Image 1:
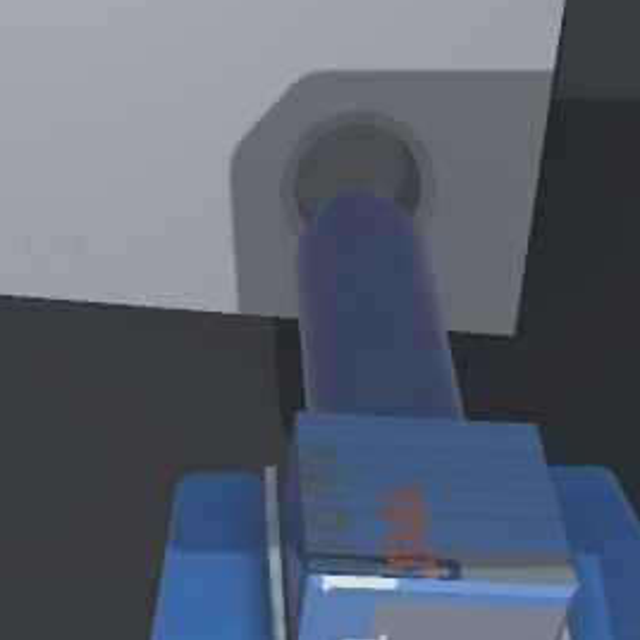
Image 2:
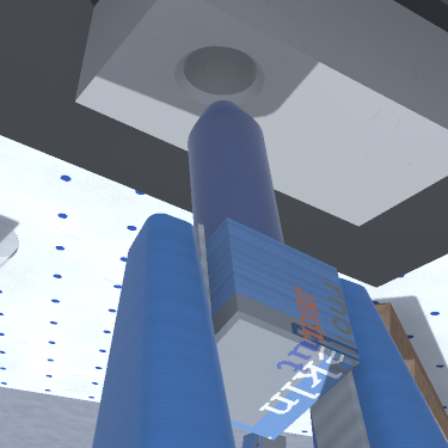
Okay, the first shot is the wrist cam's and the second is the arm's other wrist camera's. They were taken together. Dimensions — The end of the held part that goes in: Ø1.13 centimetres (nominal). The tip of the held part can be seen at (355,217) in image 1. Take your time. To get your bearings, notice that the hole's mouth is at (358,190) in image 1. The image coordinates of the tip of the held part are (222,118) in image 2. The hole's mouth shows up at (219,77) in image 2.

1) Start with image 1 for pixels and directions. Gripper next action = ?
Tilt the held part's back end 22° toward the top of the picture, pivoting on its tip. Move the held part 1 mm to the right and 1 mm toward the top of the picture. Then slide it straight in.
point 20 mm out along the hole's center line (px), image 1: (375,227)
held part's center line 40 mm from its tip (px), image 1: (401,531)
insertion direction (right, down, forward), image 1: [0.01, -0.37, 0.93]
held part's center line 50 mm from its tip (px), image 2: (254,363)
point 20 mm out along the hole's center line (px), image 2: (207,183)
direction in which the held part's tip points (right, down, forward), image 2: [-0.02, -0.69, 0.73]
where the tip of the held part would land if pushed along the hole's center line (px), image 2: (226,75)
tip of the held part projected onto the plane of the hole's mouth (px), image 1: (349,202)
